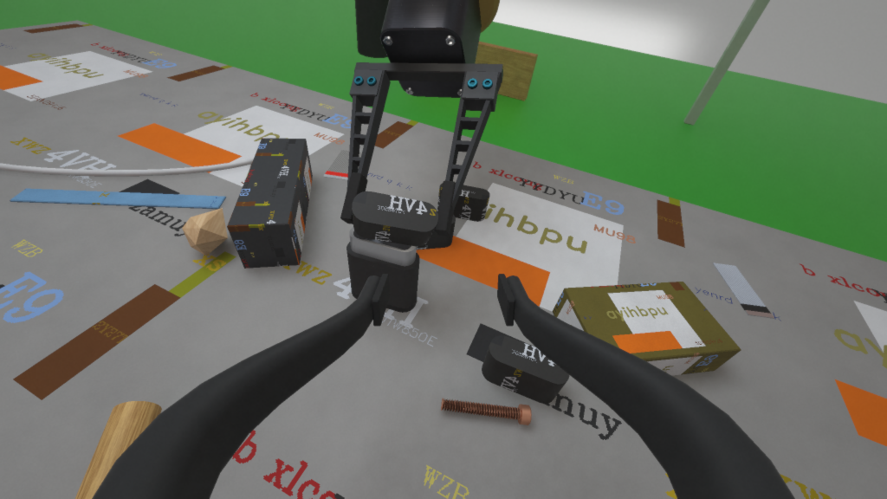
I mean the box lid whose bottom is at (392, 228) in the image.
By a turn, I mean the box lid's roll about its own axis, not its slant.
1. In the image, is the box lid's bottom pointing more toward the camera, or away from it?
away
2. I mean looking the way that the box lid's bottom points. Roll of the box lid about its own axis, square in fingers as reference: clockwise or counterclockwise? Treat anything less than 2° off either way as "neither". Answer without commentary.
counterclockwise
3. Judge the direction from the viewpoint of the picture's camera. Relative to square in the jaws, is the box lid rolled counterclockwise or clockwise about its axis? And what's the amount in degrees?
counterclockwise, 6.0°
